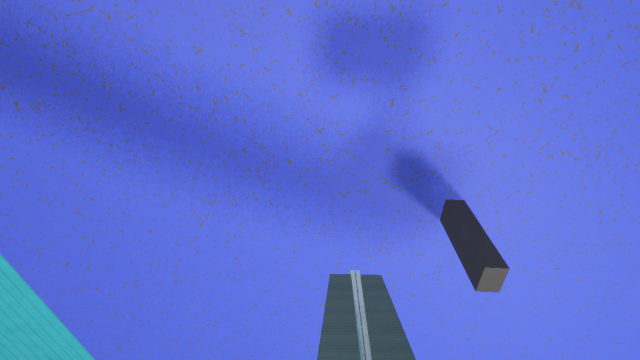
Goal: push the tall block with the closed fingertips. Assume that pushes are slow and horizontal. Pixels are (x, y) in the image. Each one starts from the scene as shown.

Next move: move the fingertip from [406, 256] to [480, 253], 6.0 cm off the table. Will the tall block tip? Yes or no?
Yes

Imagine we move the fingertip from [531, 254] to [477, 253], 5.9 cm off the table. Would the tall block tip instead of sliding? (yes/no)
yes
